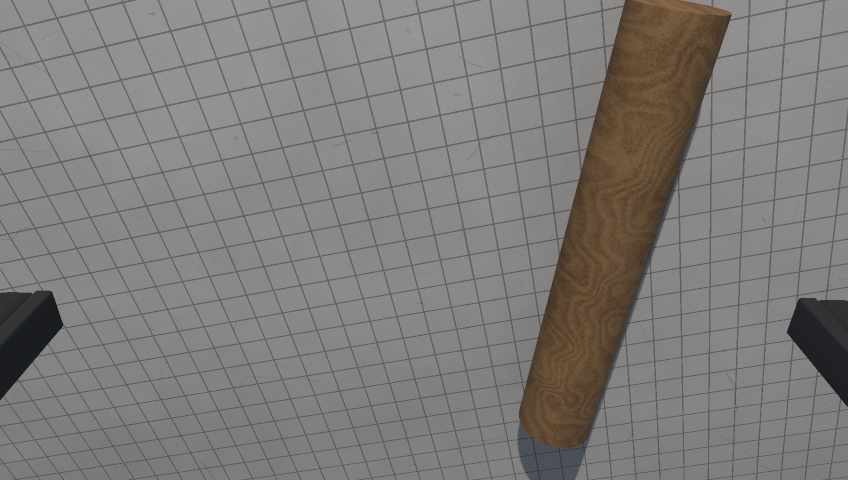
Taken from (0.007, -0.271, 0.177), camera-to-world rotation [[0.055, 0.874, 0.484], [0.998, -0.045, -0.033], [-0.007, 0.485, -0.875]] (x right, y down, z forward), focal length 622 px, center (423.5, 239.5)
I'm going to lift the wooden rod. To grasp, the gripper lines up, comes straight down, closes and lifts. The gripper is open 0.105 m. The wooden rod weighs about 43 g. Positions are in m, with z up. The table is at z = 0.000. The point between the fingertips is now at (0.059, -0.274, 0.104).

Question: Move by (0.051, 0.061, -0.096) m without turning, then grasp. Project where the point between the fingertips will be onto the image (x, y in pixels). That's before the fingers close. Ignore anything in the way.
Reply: (626, 257)

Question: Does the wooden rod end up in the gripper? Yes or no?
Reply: Yes

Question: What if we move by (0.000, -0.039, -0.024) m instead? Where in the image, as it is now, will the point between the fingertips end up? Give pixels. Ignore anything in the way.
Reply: (207, 241)

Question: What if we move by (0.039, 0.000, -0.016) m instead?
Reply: (436, 427)

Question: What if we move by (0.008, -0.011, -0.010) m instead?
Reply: (359, 316)
